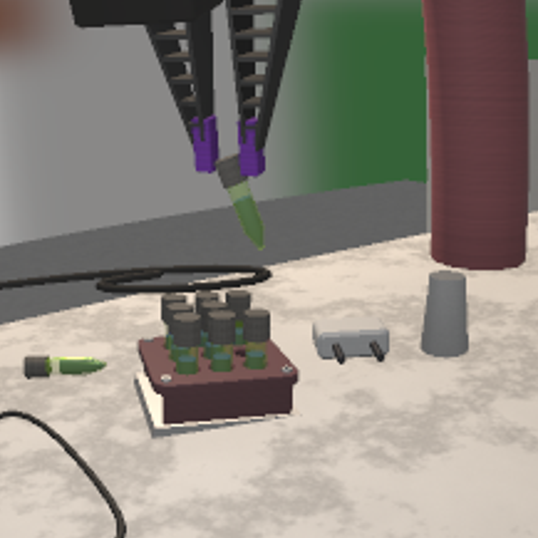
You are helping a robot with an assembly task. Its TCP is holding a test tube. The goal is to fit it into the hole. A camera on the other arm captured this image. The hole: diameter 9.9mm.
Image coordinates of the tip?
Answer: [261, 248]

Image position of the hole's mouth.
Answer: [246, 352]

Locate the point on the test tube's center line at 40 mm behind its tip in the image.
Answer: [227, 161]

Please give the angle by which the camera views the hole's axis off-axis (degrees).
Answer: 69°

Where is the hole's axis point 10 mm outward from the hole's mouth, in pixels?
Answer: [246, 331]

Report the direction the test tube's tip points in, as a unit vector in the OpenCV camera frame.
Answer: [0.36, 0.88, 0.30]

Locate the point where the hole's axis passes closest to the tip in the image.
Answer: [248, 248]

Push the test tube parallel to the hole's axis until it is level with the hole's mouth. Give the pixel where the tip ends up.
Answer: [258, 352]

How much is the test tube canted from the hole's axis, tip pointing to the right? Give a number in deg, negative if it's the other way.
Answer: 22

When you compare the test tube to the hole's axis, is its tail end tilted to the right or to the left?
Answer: left

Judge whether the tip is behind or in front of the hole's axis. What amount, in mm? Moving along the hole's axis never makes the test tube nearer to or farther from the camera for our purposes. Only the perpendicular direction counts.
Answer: Can't tell exactly from this view: probably between 9 mm in front and 4 mm behind. A closer look or another angle would help.
